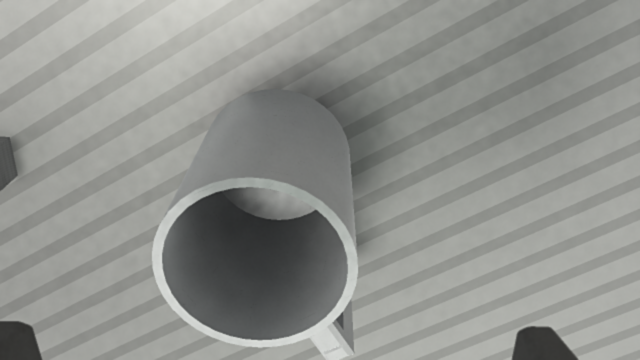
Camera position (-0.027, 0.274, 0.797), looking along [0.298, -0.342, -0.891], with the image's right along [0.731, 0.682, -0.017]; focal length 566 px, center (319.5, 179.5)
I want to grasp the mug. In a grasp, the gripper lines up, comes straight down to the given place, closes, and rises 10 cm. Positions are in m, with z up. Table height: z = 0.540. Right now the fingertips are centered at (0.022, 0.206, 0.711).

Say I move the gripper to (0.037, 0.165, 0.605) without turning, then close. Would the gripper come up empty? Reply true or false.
false
